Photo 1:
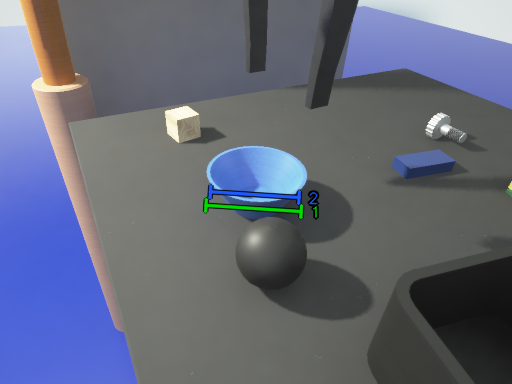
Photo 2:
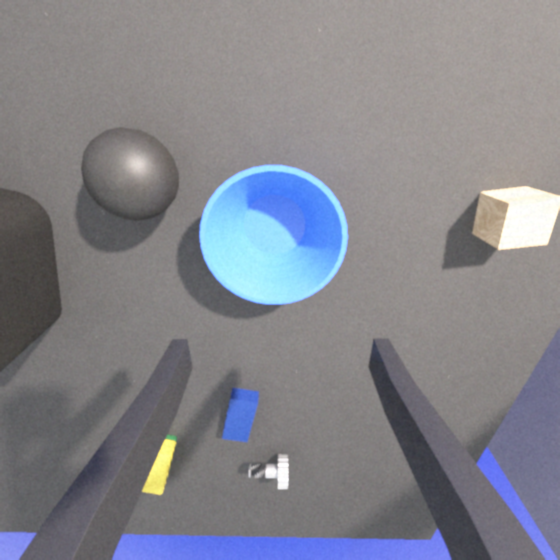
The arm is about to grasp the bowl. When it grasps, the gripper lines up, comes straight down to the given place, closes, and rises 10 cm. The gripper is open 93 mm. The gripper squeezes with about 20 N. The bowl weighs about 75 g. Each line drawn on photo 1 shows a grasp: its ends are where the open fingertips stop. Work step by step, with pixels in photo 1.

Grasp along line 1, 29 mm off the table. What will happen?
Open fingertips: (205, 205) and (301, 211)
Way in: clear.
The fingers overlap it by 14 mm from their tips.
They meet a corner or a slope.
That's too steep for friction to hold.
Answer: It slips out as the fingers close.
